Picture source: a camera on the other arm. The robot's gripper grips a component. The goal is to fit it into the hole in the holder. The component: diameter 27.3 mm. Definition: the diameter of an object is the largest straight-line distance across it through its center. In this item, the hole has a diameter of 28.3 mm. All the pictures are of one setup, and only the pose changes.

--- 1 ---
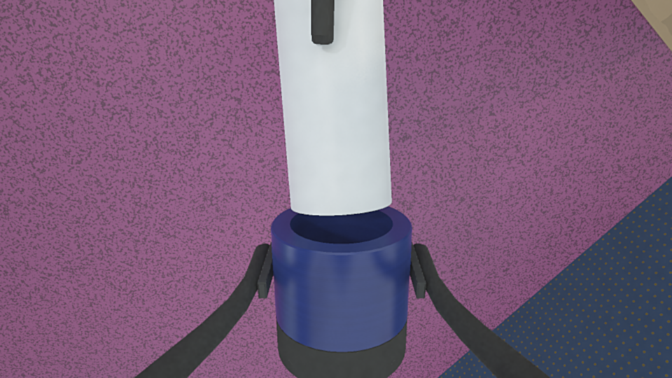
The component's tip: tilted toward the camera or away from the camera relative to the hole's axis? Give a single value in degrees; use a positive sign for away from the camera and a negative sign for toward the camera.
-9
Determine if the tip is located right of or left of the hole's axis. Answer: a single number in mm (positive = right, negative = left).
0.0
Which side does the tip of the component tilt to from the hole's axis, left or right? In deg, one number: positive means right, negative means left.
3
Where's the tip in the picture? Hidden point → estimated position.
[341, 203]
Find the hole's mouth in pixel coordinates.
[341, 221]
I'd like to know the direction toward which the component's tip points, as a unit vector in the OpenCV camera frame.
[0.06, 0.99, 0.16]

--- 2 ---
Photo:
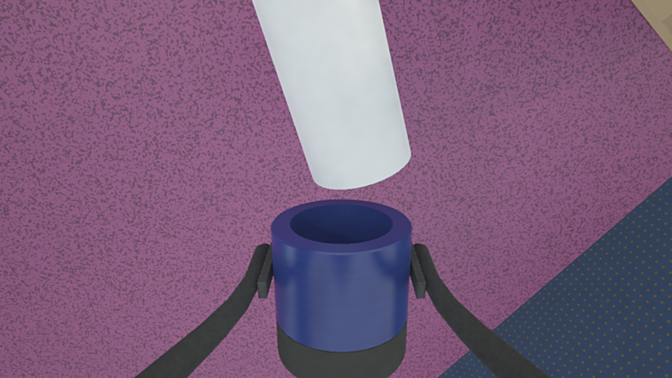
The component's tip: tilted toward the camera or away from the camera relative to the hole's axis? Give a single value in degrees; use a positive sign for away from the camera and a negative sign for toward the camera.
11
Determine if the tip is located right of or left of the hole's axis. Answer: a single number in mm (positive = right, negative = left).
5.3
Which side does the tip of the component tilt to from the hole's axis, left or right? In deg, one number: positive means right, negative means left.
15
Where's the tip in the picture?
[360, 163]
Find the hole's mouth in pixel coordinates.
[341, 221]
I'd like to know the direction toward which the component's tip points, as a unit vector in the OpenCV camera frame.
[0.27, 0.85, 0.45]

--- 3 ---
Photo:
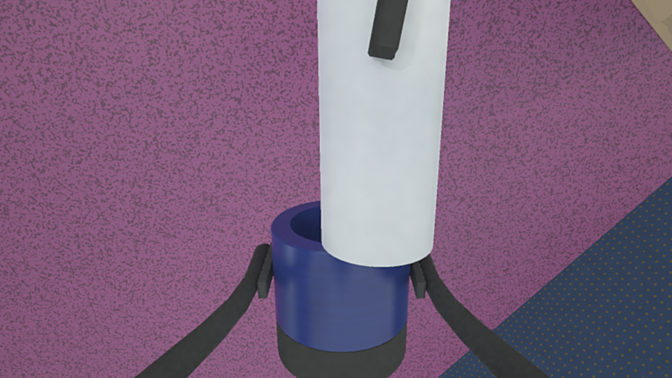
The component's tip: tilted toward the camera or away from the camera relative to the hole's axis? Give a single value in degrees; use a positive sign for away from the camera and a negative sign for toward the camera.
0
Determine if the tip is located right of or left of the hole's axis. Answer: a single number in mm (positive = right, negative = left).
9.3
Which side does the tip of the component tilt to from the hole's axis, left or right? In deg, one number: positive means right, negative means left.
0
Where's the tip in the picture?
[376, 240]
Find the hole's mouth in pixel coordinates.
[341, 221]
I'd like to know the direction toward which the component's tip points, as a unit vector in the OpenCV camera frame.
[0.01, 0.95, 0.31]

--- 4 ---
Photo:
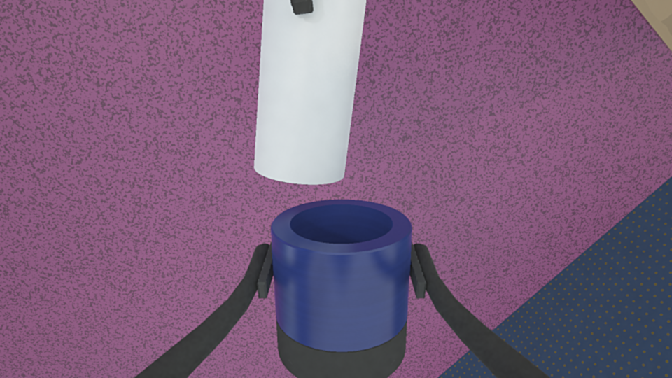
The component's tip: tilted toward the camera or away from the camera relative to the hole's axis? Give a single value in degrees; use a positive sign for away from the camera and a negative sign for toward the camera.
0
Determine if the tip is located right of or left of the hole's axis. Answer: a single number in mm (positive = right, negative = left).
-11.7
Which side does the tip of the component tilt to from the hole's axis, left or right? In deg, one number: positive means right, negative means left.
-7
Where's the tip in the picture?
[299, 170]
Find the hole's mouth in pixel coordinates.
[341, 221]
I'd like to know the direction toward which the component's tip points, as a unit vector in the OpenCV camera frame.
[-0.11, 0.95, 0.30]

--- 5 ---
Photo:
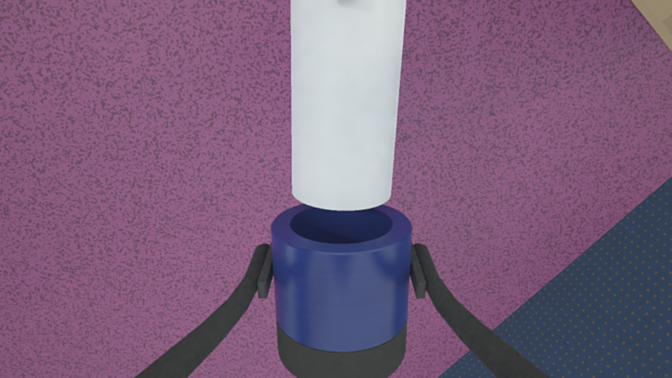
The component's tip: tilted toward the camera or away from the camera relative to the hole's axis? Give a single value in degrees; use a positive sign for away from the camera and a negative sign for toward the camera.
2
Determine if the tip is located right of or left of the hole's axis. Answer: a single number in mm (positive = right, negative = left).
0.0
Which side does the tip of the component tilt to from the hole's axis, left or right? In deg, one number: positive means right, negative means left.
-2
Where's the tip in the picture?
[341, 191]
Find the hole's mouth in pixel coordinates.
[341, 221]
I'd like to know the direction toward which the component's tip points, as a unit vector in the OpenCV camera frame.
[-0.03, 0.94, 0.35]

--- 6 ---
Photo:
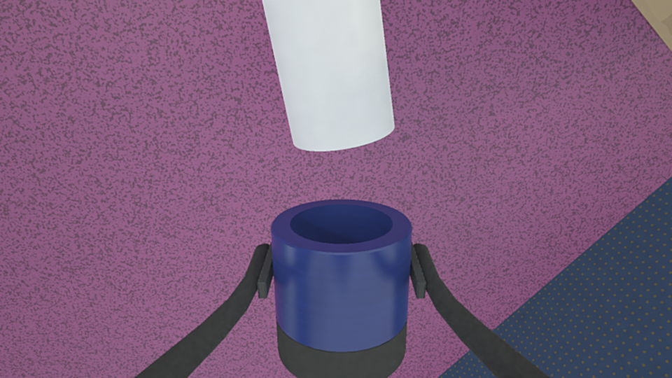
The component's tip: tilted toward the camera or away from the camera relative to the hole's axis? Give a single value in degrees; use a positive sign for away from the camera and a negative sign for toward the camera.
6
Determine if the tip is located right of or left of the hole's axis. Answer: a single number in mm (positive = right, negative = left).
0.6
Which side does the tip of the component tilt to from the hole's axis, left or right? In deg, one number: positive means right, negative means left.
9
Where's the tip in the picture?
[343, 133]
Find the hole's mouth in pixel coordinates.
[341, 221]
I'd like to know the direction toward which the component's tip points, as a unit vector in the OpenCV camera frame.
[0.17, 0.90, 0.39]

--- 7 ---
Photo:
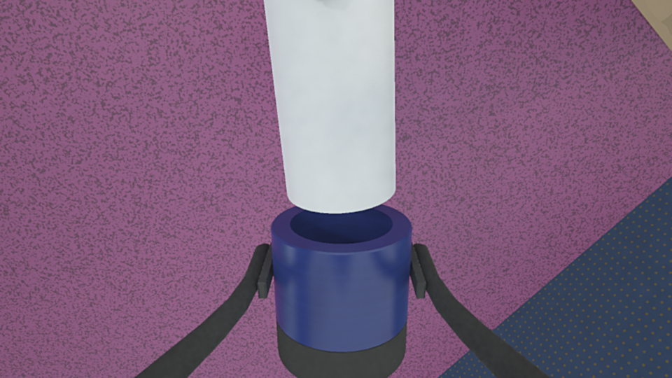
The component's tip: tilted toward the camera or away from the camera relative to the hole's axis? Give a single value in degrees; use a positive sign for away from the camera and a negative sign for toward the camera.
6
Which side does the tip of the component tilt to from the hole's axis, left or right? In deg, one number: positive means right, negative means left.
3
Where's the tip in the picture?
[341, 188]
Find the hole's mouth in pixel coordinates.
[341, 221]
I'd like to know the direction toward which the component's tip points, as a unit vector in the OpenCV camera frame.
[0.06, 0.91, 0.40]

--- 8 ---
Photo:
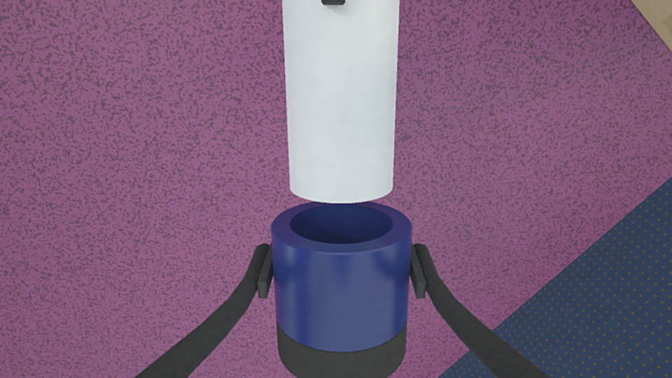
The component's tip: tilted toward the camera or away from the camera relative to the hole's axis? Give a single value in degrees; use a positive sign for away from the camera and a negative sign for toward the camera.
0
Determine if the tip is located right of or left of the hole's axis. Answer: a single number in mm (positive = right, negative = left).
0.0
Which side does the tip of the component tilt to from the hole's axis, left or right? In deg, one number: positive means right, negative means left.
0
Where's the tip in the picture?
[341, 185]
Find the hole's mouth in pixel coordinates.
[341, 221]
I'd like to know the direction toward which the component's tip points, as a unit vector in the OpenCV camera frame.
[0.01, 0.95, 0.31]
